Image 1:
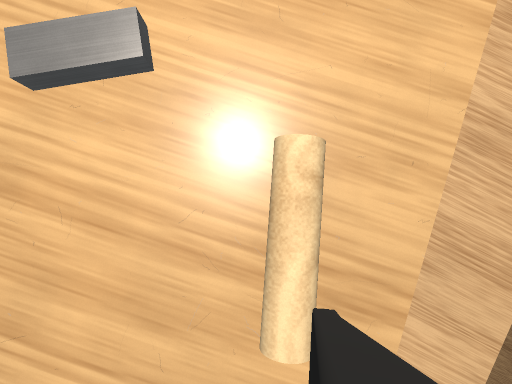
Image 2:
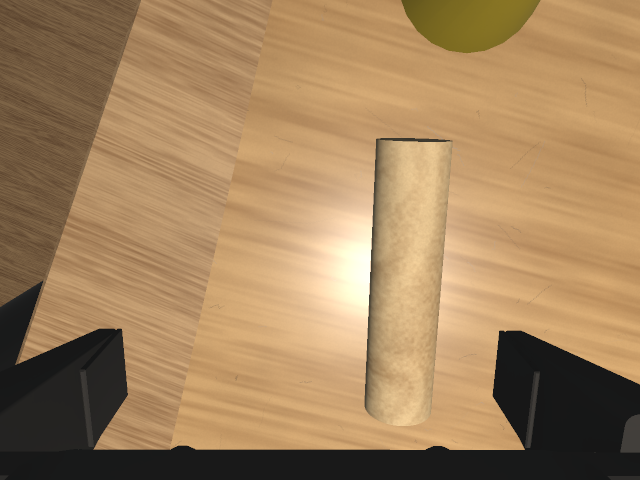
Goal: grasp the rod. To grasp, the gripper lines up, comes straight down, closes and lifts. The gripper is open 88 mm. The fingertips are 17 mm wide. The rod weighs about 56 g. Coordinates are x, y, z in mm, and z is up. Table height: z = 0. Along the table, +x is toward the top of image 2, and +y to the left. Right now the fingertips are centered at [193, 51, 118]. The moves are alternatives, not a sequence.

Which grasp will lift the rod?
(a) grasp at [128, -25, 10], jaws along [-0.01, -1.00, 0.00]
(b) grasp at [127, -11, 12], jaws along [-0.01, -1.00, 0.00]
(b)
